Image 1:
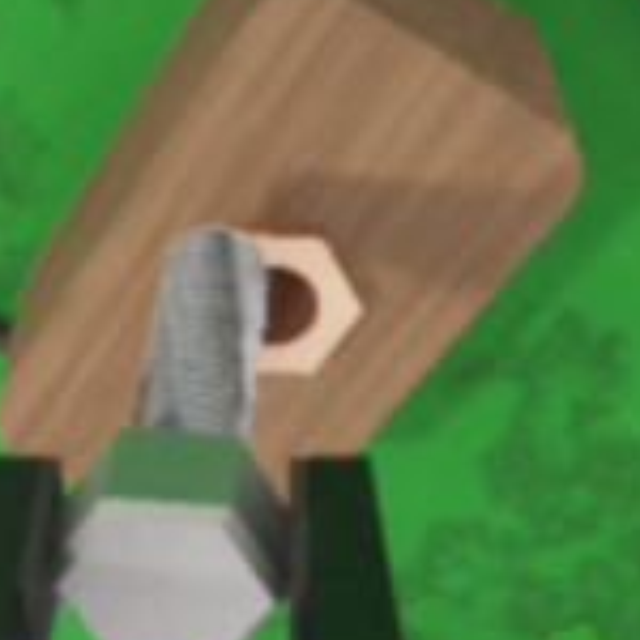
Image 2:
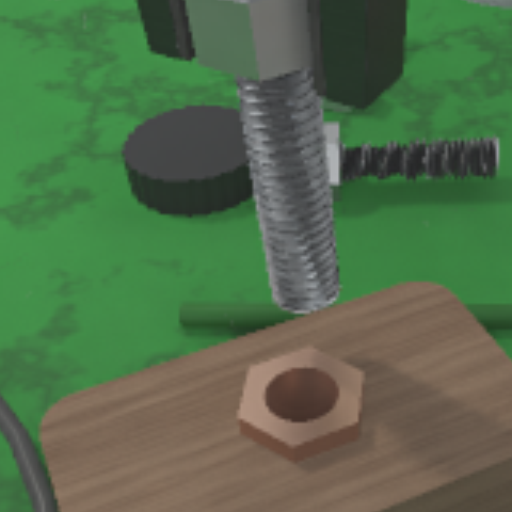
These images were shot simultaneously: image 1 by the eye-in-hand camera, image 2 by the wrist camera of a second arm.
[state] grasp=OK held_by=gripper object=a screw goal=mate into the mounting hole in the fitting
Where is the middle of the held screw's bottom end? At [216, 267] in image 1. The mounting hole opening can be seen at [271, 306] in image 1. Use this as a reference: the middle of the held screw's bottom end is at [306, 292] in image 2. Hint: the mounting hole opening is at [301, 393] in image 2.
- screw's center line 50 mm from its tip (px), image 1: [170, 558]
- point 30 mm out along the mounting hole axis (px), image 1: [269, 453]
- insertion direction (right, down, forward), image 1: [0.02, -0.60, 0.80]
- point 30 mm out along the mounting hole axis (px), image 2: [286, 250]
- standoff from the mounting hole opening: 10.6 mm
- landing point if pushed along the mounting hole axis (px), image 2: [310, 338]
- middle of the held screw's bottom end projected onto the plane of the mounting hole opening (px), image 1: [219, 222]
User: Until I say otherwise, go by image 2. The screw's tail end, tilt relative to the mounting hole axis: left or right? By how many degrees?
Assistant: left, 2°
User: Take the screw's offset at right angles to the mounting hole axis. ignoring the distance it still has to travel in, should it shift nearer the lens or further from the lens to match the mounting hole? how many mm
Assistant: nearer the lens, 13.3 mm
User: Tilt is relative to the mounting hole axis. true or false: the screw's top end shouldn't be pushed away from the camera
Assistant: true
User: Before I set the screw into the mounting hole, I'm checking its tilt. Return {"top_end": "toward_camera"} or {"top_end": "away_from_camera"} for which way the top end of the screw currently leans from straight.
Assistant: {"top_end": "away_from_camera"}
